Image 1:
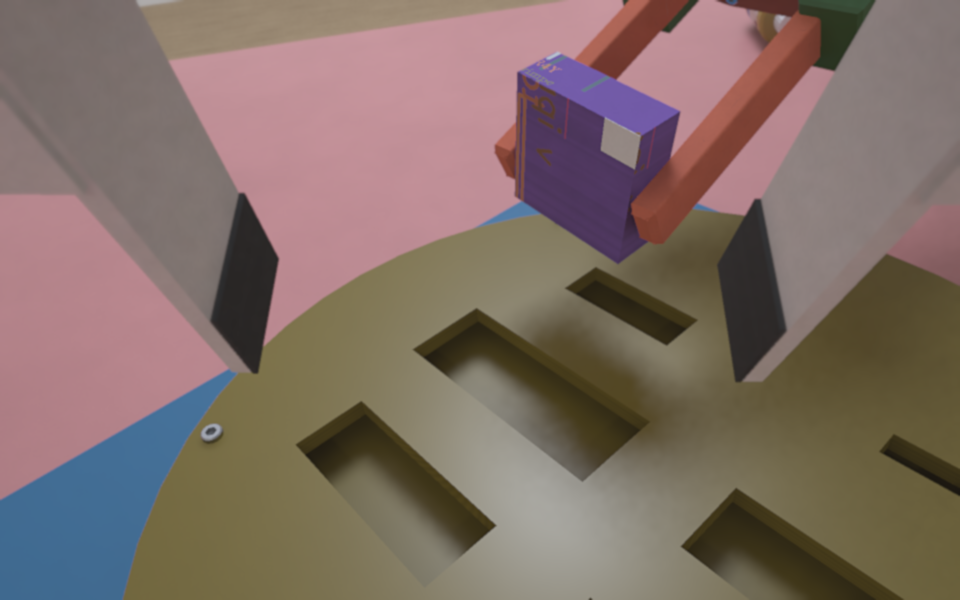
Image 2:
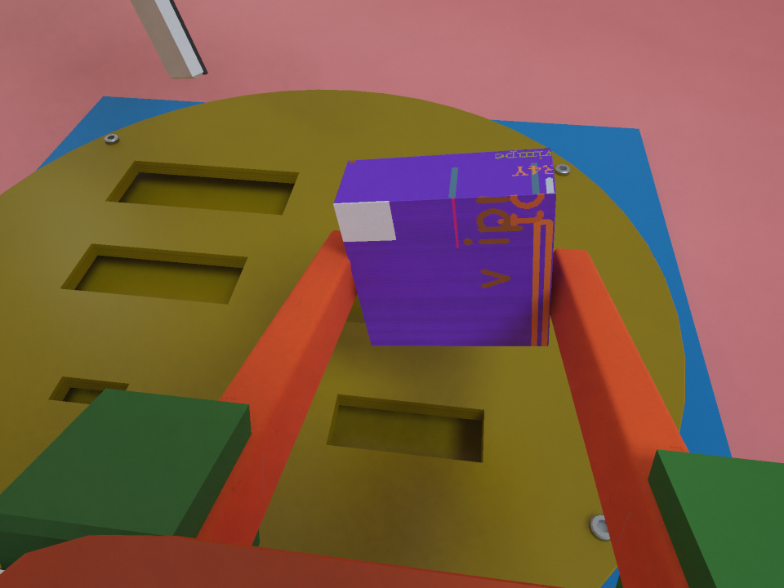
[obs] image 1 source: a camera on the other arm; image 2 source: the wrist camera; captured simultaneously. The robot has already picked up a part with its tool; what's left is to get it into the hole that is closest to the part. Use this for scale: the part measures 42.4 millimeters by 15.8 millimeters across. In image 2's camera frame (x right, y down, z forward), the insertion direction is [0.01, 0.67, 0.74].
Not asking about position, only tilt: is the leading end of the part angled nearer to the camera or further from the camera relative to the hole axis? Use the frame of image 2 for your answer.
Nearer

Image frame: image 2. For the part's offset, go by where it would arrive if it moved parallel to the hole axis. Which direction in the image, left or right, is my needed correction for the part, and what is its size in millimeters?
Left, 11.8 mm

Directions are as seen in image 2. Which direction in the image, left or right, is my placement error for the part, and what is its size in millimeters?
Right, 11.8 mm

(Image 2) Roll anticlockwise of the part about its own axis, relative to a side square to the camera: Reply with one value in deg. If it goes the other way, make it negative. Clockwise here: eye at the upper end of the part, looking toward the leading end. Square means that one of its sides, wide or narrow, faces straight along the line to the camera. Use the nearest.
-7.4

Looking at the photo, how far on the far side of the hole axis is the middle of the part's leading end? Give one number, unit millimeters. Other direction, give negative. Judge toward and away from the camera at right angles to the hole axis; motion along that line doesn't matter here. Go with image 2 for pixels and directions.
10.7

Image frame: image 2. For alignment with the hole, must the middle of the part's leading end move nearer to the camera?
Yes

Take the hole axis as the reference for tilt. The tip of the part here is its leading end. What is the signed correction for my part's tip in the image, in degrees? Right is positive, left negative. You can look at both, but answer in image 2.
-8.5°

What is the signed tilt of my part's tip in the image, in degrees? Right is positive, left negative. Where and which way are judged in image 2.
8.5°
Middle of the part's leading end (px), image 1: [581, 217]
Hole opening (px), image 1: [628, 303]
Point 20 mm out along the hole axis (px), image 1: [631, 255]
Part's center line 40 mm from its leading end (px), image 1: [594, 101]
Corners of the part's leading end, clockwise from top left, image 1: [514, 196], [549, 175], [652, 239], [617, 264]
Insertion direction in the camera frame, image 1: [0.09, 0.76, 0.64]
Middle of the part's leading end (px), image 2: [459, 322]
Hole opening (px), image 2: [406, 426]
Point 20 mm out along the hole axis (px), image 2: [407, 387]
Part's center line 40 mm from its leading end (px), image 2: [444, 188]
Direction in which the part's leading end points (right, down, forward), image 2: [0.15, 0.71, 0.69]
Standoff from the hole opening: 35.0 mm
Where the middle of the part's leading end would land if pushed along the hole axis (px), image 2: [450, 398]
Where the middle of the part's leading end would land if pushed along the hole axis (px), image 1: [580, 304]

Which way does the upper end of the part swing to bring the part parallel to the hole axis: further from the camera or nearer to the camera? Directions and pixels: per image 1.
Further

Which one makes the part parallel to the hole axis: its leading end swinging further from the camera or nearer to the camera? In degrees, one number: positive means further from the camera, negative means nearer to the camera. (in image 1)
-7.3
